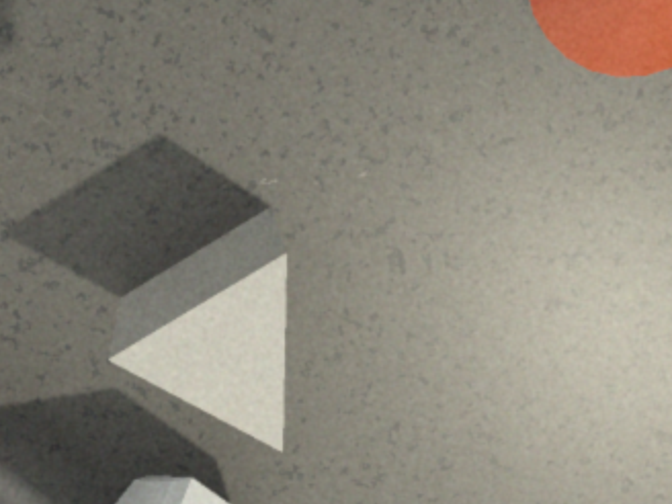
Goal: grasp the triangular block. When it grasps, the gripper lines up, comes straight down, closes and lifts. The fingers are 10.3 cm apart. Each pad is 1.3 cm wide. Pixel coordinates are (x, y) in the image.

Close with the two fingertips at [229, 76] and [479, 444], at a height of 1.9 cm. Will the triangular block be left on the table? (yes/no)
yes
